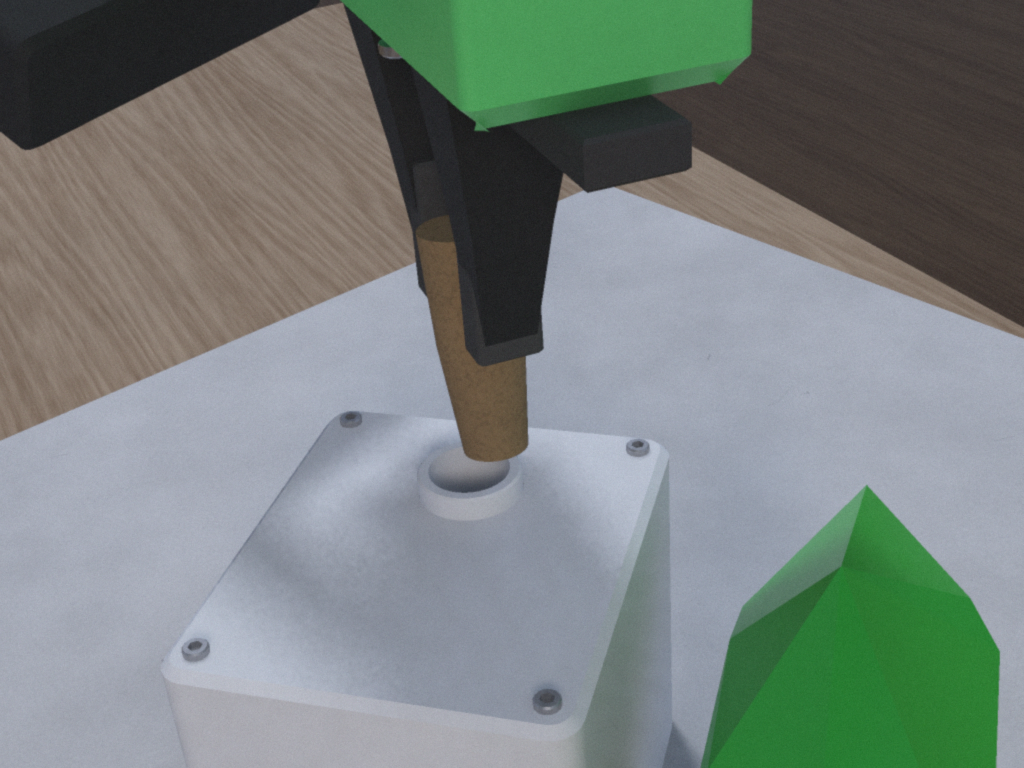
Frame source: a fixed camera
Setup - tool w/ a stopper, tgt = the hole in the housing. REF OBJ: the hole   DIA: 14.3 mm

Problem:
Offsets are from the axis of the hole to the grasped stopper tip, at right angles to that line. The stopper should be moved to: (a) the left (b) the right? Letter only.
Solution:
a

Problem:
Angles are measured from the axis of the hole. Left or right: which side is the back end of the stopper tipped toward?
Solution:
Left

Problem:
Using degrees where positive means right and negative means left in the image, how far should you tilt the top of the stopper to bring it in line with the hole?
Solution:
3°

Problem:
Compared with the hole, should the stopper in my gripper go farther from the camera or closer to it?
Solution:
It should go farther from the camera.

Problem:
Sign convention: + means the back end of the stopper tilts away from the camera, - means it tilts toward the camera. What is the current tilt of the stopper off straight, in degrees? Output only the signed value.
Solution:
+7
